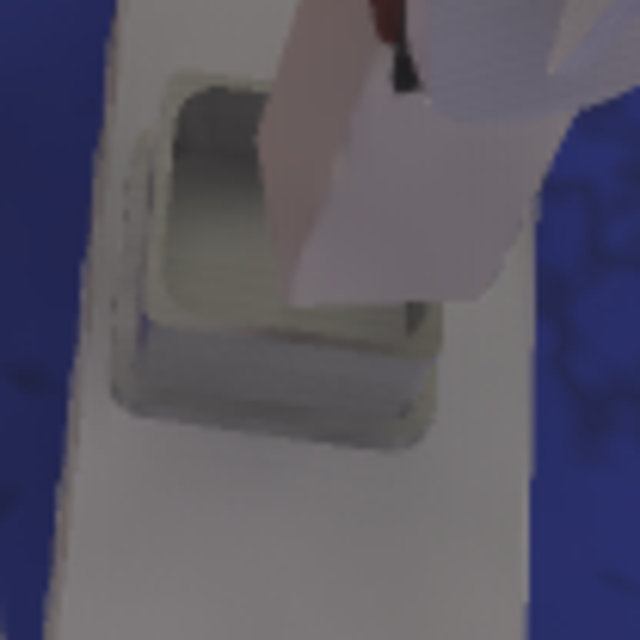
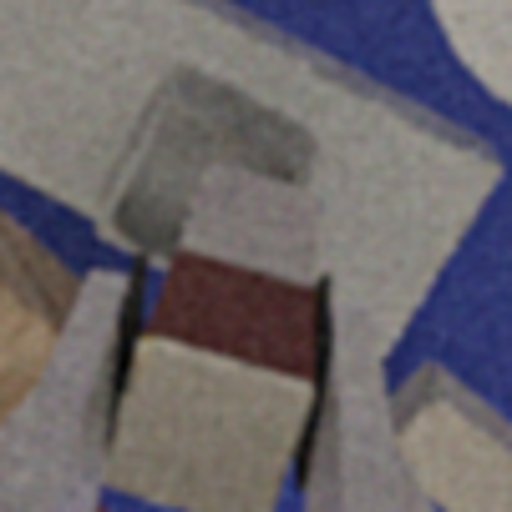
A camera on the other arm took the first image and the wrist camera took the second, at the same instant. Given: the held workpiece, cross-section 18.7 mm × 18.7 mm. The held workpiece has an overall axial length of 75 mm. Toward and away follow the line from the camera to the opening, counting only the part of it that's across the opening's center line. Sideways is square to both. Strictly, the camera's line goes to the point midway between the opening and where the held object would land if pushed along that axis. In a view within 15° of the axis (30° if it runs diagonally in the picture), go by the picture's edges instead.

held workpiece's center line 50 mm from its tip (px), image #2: [223, 348]
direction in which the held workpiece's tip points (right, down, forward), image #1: [0.01, 0.54, 0.84]
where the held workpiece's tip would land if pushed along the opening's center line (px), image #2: [252, 199]

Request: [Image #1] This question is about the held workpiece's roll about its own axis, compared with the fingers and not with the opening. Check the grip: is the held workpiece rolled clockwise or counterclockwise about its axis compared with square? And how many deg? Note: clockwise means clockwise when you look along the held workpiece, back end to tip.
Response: clockwise, 10°
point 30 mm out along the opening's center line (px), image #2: [187, 267]

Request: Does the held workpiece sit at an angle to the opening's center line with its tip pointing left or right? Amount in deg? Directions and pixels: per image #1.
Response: left, 1°

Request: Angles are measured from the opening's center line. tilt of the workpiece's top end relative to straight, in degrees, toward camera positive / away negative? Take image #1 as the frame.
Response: -3°
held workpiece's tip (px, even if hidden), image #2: [249, 229]
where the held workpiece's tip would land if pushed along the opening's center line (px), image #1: [344, 283]
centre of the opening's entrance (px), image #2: [202, 203]

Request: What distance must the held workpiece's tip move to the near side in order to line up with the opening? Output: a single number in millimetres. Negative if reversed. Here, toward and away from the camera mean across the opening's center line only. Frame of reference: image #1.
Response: -6.0

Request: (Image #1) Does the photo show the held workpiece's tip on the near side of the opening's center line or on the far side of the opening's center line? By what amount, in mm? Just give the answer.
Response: near side, 6.0 mm
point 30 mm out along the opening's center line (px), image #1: [345, 60]
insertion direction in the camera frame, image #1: [0.05, 0.51, 0.86]
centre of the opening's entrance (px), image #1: [299, 210]

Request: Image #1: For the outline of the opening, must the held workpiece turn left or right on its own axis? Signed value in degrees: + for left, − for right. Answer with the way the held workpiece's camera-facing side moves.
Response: 12

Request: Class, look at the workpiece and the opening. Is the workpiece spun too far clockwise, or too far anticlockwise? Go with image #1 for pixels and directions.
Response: anticlockwise
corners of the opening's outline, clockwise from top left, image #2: [170, 105], [304, 175], [232, 295], [102, 229]
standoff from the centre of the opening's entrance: 14.9 mm

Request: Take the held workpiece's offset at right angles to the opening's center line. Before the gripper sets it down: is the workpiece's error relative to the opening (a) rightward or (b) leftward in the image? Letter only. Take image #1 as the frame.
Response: a

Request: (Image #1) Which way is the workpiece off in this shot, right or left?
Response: It's off to the right.
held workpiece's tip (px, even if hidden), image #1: [368, 215]

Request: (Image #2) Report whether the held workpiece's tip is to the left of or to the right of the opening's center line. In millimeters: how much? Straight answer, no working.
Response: right, 8.4 mm

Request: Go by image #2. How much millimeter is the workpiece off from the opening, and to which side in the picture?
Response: 8.4 mm to the right
